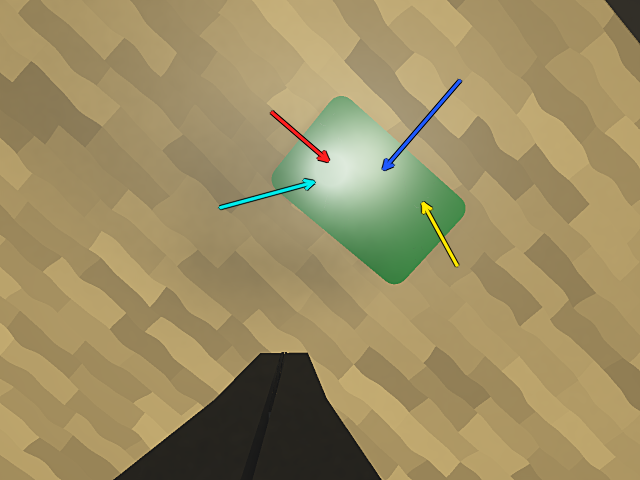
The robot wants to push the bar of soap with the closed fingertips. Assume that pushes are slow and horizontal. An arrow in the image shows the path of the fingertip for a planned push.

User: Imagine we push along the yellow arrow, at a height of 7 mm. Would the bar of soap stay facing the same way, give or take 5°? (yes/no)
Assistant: no

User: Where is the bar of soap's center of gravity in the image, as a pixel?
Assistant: (366, 192)
